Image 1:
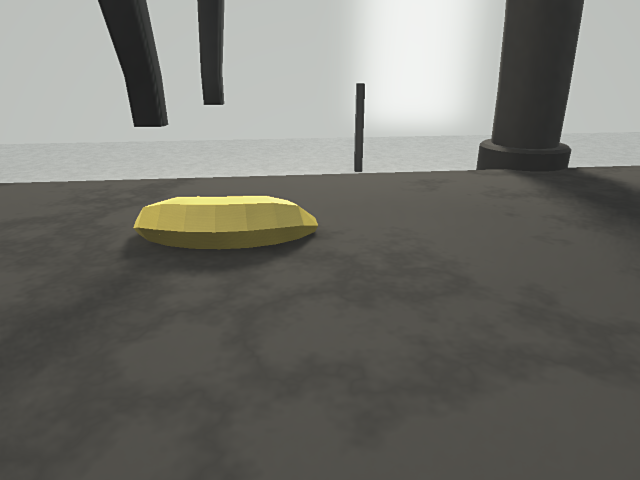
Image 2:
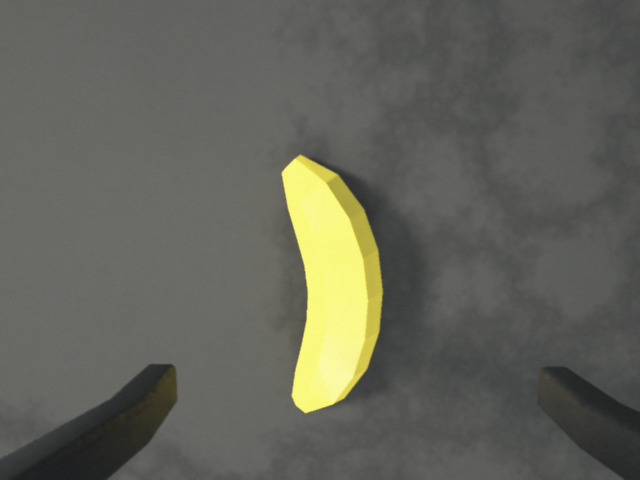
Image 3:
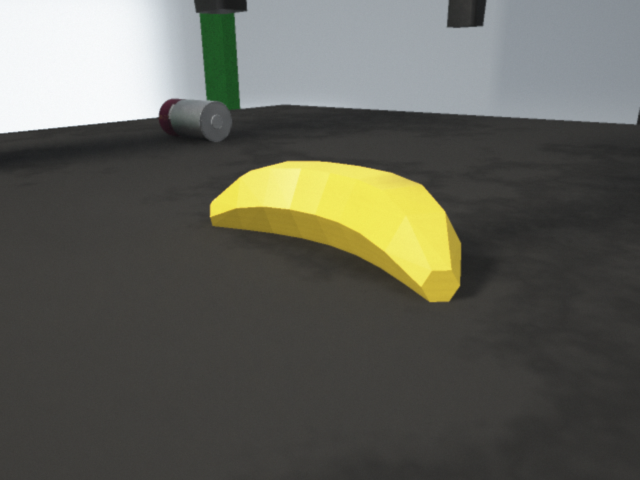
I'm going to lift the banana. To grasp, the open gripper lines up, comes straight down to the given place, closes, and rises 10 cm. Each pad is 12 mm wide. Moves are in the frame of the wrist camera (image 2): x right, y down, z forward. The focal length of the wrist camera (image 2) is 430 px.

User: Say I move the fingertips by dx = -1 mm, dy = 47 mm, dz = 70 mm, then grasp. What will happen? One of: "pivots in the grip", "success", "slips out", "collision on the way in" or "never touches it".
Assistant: never touches it

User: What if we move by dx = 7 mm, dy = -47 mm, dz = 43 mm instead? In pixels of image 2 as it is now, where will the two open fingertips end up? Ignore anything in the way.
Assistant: [233, 222] and [498, 224]

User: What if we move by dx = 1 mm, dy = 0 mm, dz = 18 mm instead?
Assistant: [197, 365] and [512, 368]

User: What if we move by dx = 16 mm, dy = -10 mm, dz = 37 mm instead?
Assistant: [256, 321] and [531, 323]

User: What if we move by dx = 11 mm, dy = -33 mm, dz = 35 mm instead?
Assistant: [239, 259] and [518, 261]

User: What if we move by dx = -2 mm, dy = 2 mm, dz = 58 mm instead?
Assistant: [218, 343] and [461, 345]

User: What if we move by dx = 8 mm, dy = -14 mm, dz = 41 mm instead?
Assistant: [233, 310] and [502, 312]

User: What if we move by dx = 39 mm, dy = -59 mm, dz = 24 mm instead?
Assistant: [318, 183] and [619, 185]
